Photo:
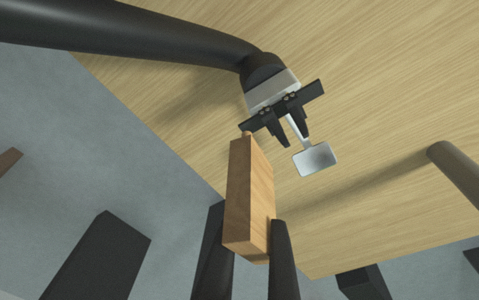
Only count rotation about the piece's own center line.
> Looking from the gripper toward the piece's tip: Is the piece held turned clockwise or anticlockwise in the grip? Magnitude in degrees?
anticlockwise, 22 degrees
